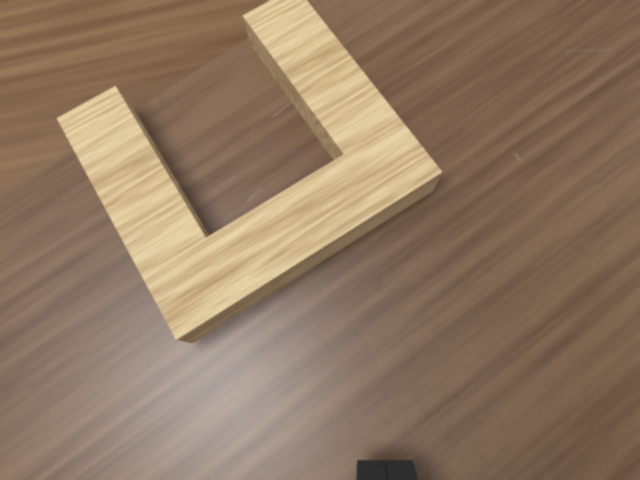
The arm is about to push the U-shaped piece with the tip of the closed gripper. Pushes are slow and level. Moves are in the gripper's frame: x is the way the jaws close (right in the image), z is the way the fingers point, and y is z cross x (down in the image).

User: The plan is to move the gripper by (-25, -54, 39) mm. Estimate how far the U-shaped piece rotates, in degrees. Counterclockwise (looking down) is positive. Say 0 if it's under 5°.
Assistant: 0

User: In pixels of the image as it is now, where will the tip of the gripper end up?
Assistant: (286, 219)
